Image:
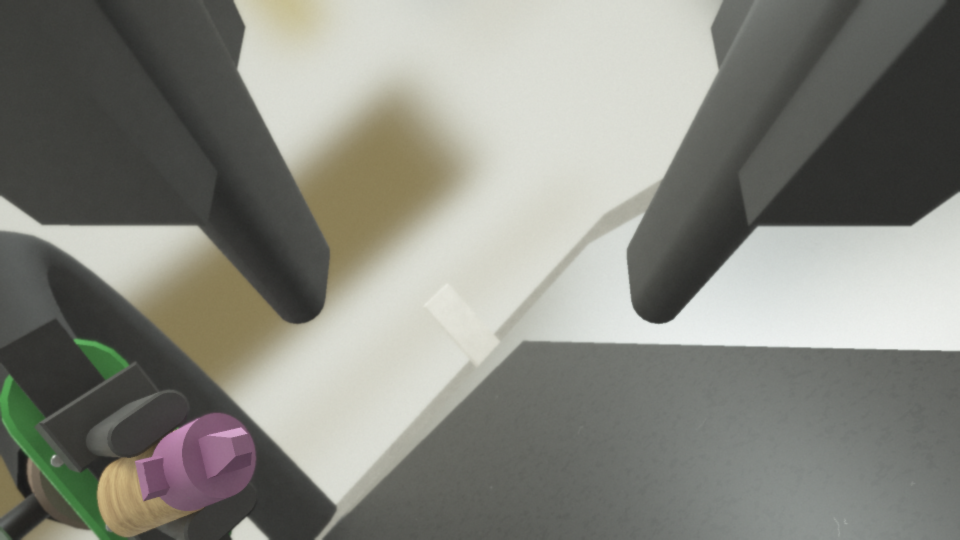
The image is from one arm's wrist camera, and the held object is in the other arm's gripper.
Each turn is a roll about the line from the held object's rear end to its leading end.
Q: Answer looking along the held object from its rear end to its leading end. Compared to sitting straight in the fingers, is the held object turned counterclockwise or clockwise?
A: counterclockwise
